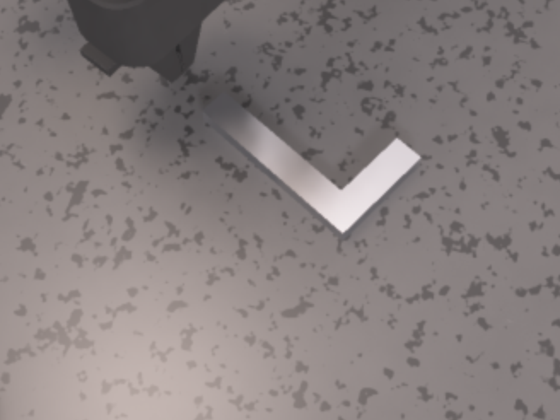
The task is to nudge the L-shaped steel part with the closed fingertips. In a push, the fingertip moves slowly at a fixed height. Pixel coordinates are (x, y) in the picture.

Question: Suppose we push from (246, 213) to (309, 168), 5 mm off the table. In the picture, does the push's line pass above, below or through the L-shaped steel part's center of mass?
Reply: Through it

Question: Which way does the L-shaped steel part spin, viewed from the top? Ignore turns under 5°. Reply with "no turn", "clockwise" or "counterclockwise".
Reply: no turn
